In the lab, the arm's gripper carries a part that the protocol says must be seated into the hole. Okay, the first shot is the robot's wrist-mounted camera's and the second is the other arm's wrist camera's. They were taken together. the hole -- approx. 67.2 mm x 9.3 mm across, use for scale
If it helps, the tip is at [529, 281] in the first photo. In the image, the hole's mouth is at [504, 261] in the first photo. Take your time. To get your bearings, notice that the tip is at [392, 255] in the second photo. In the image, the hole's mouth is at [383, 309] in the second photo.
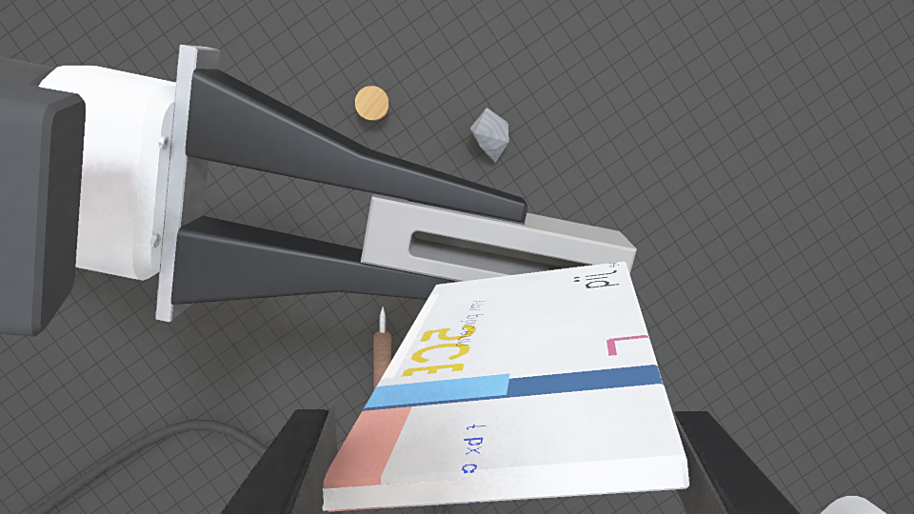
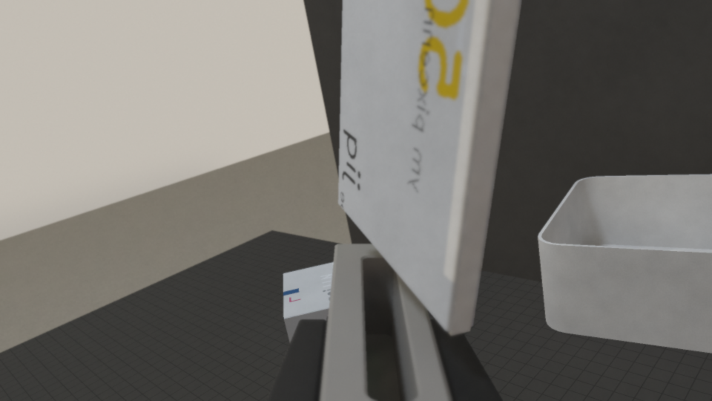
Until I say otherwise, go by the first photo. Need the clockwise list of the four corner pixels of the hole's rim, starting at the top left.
[412, 230], [601, 267], [594, 292], [407, 255]
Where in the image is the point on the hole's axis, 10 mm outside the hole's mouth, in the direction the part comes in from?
[506, 269]
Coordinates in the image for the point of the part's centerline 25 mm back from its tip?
[525, 306]
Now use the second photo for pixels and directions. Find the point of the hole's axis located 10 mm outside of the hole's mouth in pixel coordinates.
[384, 270]
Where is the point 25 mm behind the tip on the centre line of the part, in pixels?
[399, 160]
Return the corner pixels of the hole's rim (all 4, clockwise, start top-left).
[362, 255], [393, 255], [419, 398], [367, 399]
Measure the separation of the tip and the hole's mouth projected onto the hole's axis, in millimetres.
10
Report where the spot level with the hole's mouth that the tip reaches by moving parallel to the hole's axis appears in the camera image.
[391, 293]
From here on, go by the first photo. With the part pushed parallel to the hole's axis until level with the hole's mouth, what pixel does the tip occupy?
[526, 272]
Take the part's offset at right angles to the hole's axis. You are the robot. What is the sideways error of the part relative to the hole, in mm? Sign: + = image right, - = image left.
+7 mm
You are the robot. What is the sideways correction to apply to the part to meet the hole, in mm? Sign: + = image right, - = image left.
-7 mm
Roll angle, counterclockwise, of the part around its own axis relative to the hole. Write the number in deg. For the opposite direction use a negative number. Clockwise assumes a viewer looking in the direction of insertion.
21
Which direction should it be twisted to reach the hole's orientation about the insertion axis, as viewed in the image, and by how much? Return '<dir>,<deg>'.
clockwise,21
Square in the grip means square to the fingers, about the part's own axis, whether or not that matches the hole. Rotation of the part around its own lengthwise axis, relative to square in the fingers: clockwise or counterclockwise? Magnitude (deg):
10° counterclockwise
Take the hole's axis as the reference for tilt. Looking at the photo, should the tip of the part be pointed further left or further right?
It should be pointed further left.
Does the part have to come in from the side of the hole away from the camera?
Yes
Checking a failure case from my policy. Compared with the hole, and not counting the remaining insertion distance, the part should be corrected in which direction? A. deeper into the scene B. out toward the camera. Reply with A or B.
B
